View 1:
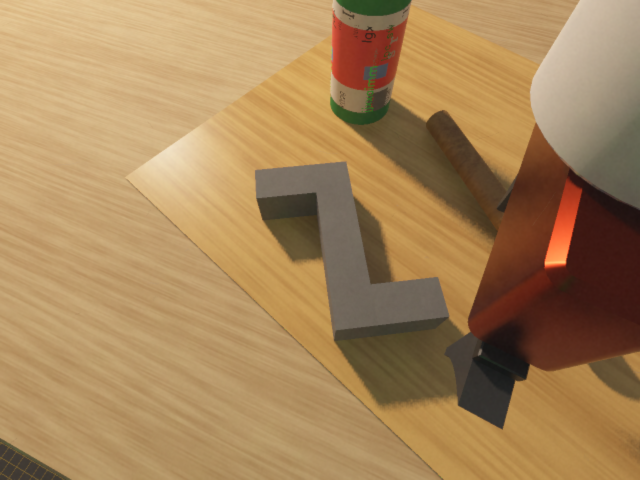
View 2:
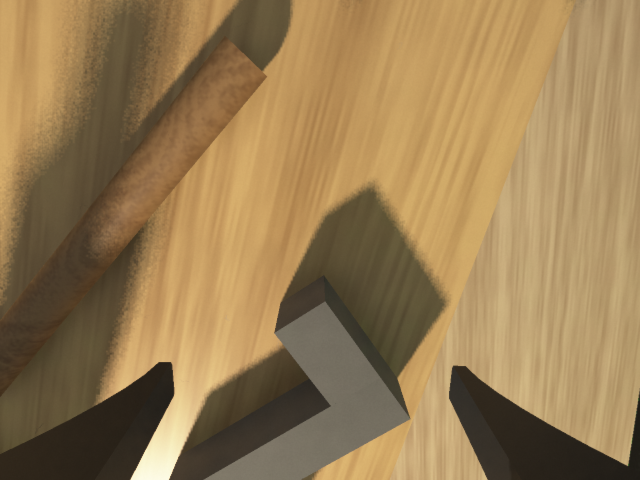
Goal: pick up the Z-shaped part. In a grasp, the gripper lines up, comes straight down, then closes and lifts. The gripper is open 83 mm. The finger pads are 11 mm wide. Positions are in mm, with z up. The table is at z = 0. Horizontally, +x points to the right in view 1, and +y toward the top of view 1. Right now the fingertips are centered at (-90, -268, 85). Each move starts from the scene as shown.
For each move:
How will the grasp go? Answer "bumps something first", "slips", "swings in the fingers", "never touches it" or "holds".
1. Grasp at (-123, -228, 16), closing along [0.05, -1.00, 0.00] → bumps something first
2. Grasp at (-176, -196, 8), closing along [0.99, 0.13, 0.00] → holds
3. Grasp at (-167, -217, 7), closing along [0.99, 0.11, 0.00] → holds
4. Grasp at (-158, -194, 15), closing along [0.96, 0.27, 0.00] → holds
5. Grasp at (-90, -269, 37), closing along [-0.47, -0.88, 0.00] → never touches it
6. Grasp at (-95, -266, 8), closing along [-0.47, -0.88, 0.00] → slips
